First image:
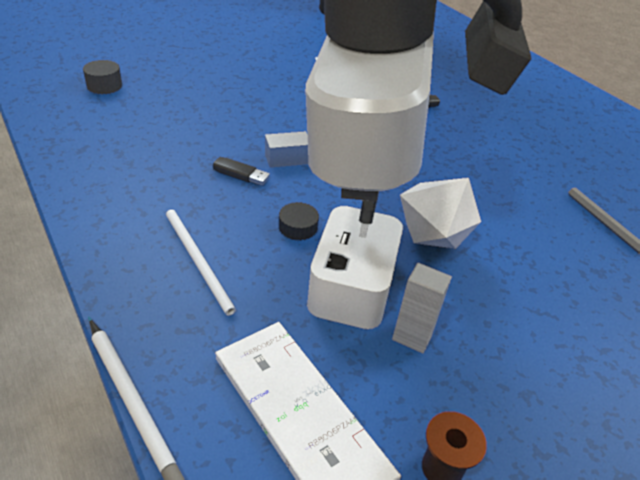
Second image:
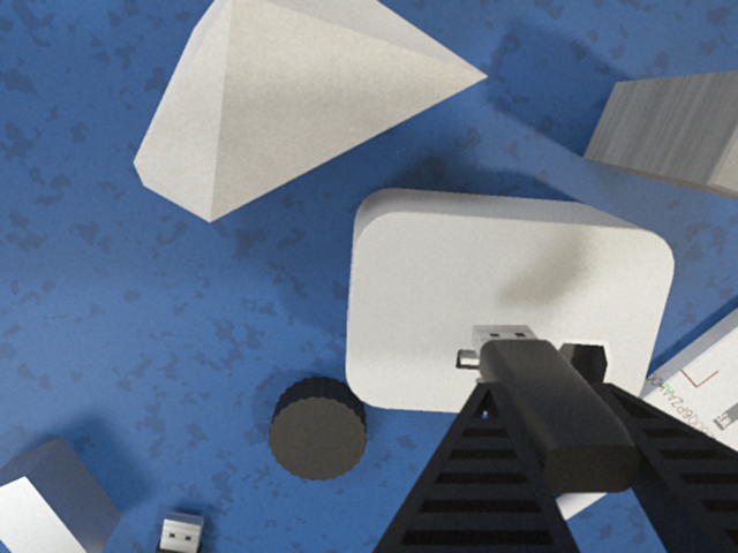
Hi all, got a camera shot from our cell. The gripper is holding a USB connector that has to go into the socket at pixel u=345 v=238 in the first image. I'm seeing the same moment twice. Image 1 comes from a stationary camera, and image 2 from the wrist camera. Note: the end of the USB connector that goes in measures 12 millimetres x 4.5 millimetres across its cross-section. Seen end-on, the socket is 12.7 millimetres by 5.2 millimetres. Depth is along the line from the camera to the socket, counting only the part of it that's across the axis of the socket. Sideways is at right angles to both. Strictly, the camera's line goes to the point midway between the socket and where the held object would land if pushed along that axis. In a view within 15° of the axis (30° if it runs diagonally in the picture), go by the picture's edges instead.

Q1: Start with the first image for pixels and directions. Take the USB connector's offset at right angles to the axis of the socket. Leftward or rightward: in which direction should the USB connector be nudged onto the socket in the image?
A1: Leftward
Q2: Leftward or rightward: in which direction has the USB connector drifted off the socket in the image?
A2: Rightward
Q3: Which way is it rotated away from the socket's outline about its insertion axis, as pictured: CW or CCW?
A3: CCW
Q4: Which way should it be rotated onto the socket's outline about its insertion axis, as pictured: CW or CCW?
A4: CW
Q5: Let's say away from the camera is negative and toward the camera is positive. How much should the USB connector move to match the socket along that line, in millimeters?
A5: -1 mm
